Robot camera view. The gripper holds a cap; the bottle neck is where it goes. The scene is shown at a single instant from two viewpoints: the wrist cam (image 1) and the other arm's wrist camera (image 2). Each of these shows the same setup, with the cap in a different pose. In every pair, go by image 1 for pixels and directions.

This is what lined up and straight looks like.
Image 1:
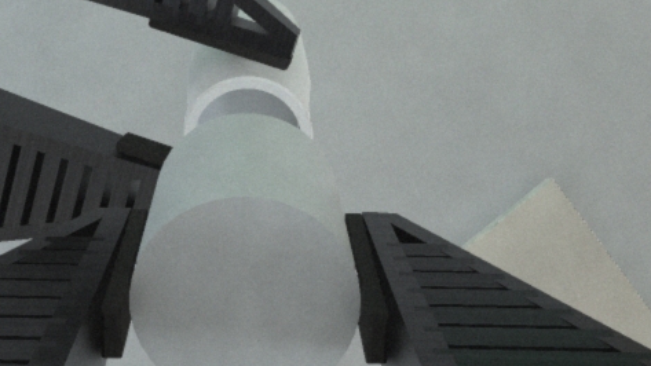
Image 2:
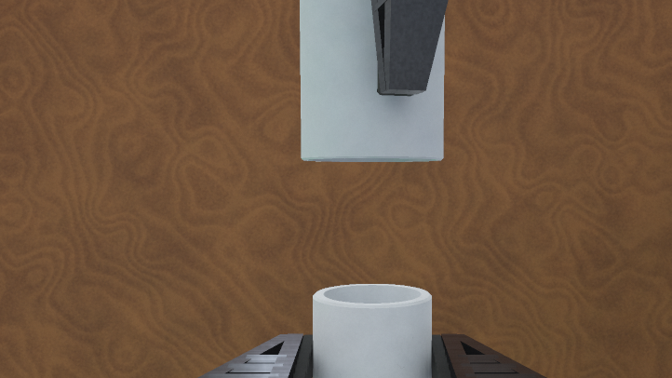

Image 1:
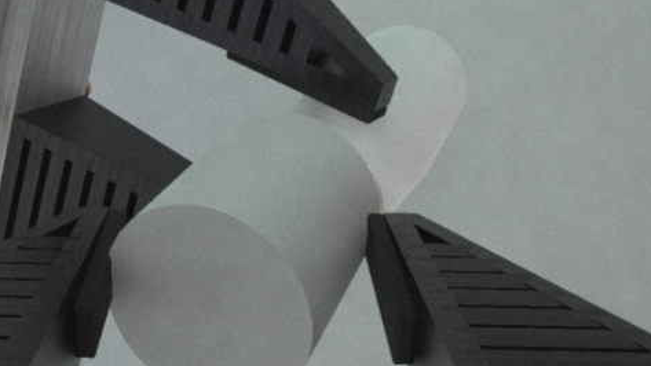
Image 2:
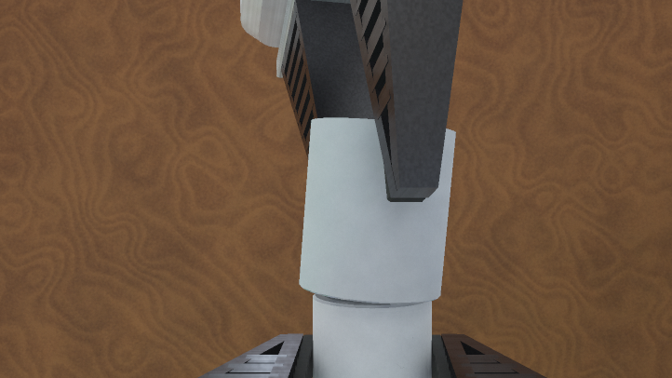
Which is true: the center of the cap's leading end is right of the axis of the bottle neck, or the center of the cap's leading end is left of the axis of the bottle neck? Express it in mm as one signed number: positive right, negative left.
-1.9
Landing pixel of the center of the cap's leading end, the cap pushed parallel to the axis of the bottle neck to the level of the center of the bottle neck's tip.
(293, 193)

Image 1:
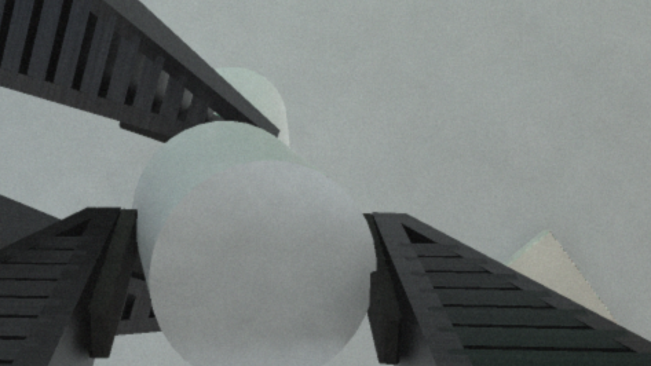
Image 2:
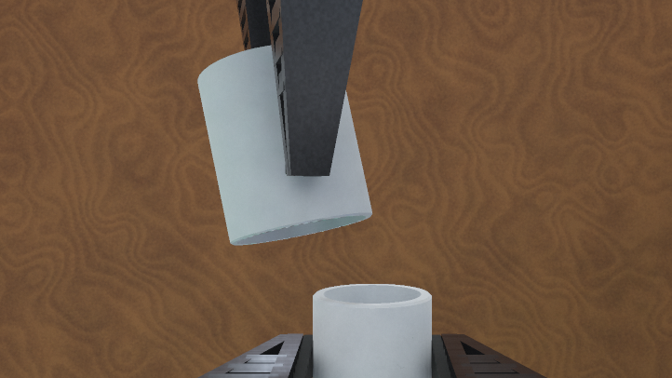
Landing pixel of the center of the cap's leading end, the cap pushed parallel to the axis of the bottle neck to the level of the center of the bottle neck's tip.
(225, 178)
